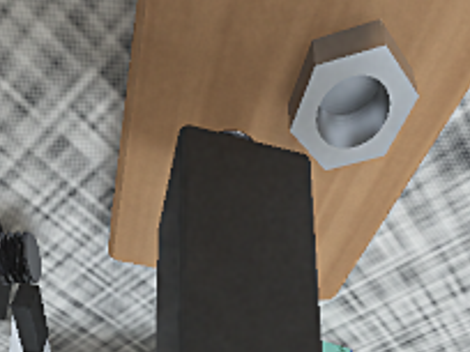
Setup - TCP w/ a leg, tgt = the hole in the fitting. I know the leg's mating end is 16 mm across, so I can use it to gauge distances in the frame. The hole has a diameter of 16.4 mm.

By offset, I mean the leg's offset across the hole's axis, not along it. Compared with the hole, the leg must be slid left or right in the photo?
Right
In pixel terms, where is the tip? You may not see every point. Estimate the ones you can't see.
[228, 161]
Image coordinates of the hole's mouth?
[352, 113]
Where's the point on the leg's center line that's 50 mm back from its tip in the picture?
[231, 331]
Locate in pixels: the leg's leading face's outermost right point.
[259, 154]
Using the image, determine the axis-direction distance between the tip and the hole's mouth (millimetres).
7.2 mm
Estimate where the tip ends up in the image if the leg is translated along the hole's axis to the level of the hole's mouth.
[228, 140]
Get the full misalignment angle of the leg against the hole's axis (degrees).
0°
